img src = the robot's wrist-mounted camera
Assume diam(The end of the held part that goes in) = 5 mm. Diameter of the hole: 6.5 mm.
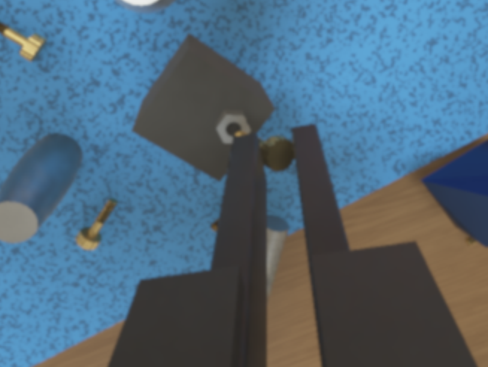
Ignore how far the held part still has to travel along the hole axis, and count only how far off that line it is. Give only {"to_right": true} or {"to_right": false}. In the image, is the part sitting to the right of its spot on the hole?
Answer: {"to_right": true}

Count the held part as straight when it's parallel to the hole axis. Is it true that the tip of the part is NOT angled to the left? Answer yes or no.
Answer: no

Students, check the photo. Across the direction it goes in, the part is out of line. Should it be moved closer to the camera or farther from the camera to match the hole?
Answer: Closer

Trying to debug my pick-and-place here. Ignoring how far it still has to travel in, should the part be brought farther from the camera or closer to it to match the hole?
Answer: Closer
